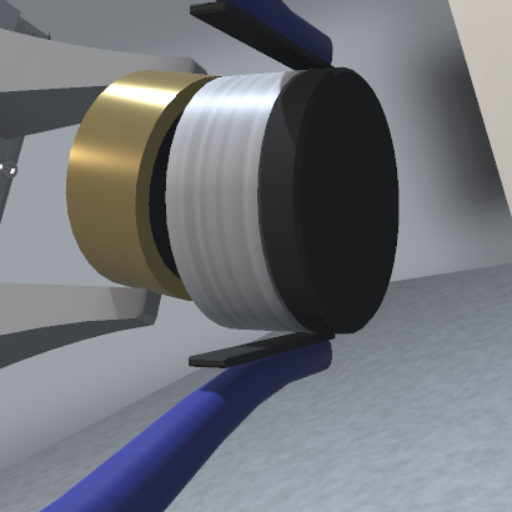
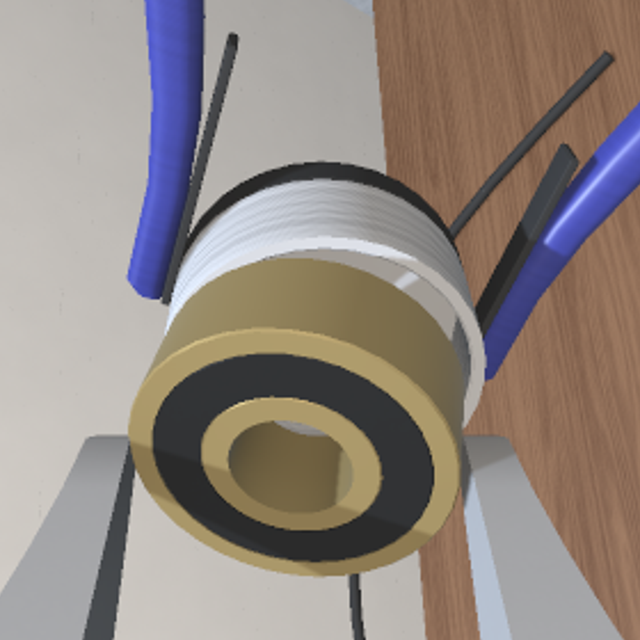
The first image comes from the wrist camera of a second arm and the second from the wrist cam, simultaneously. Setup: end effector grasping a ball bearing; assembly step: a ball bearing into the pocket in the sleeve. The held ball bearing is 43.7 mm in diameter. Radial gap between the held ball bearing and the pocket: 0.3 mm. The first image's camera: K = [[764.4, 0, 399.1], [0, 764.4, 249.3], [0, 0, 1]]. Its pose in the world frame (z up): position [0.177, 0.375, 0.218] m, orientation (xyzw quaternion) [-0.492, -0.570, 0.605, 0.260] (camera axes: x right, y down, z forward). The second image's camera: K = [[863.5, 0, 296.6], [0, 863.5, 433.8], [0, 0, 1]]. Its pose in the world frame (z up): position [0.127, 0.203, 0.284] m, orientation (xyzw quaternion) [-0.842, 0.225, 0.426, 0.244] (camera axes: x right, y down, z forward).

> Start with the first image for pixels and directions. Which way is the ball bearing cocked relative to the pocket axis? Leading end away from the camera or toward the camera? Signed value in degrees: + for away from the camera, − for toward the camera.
-4
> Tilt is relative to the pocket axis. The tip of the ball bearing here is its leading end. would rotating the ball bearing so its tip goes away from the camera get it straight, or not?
yes
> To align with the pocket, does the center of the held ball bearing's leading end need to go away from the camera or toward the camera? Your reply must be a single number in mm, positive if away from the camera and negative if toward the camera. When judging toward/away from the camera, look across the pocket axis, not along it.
1.3
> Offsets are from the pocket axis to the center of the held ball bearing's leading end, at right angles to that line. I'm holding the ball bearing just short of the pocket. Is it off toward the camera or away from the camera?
It's off toward the camera.
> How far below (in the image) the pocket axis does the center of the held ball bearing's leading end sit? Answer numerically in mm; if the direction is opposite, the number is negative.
-2.6
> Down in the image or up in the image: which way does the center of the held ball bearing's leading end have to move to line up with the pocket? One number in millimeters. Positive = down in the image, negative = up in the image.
2.6
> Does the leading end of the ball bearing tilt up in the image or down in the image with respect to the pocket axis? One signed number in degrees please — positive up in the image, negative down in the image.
-9
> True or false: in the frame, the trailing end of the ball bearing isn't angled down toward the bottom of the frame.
True
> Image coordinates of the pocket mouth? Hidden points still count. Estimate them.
(242, 203)
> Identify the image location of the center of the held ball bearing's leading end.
(215, 191)
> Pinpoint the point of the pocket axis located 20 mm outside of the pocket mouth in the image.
(155, 205)
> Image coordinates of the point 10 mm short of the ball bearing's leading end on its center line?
(174, 184)
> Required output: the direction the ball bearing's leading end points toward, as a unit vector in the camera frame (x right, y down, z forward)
[0.91, 0.17, -0.38]
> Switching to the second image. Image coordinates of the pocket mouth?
(322, 382)
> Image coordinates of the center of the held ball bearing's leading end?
(310, 392)
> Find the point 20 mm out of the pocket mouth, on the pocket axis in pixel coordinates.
(325, 476)
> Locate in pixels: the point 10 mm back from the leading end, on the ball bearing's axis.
(298, 438)
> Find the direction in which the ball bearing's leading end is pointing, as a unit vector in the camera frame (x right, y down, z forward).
[0.17, -0.66, 0.73]
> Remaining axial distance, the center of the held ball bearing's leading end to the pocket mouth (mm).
5.1 mm
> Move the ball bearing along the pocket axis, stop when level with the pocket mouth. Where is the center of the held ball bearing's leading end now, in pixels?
(309, 371)
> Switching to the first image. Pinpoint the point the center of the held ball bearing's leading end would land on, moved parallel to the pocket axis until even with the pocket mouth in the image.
(238, 190)
